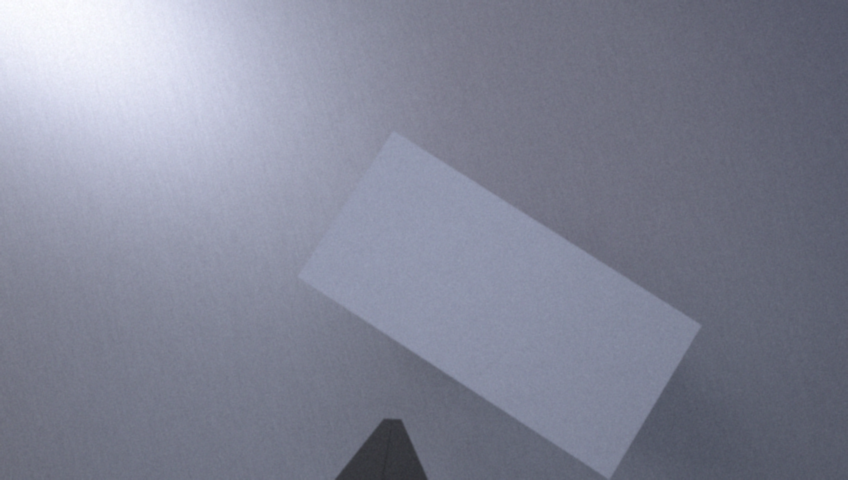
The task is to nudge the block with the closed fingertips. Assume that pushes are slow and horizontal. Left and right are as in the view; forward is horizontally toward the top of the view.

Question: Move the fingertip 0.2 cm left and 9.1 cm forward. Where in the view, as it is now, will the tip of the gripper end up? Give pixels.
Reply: (388, 190)

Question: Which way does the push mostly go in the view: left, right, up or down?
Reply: up

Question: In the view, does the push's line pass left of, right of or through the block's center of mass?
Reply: Left of it

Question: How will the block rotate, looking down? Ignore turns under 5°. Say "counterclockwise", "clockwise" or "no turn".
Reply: clockwise
